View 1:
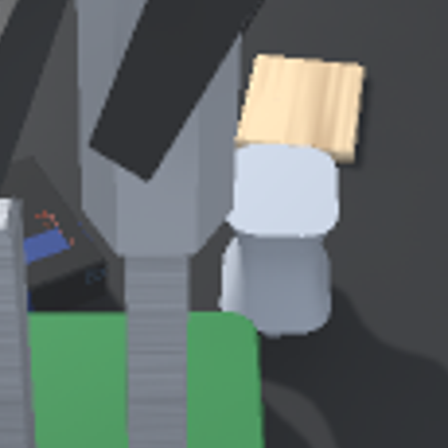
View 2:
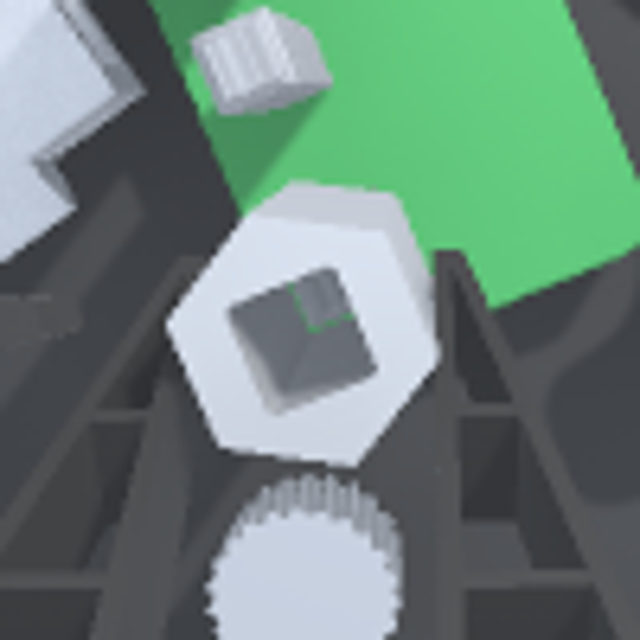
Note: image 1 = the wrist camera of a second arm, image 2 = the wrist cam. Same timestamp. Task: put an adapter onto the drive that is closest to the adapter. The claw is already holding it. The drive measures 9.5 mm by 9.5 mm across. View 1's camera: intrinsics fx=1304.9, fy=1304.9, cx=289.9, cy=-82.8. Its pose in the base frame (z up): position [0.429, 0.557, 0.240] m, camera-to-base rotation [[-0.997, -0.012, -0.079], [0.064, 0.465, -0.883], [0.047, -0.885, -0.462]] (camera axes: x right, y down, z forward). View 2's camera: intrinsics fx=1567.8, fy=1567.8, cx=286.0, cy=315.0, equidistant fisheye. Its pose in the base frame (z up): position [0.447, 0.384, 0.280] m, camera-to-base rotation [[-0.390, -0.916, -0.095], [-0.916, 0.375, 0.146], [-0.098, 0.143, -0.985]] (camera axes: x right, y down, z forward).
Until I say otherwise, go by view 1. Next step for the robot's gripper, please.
It's lined up and straight, so guide it straight on.
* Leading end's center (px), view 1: (158, 210)
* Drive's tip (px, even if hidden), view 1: (157, 212)
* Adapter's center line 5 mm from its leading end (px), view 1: (158, 184)
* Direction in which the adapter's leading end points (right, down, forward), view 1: [-0.05, 0.89, 0.46]
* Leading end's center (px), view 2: (333, 275)
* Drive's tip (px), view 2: (332, 275)
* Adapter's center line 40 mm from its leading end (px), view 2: (305, 333)
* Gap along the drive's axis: 0.0 cm
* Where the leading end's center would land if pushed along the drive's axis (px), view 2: (333, 275)
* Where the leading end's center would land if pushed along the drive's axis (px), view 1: (158, 212)
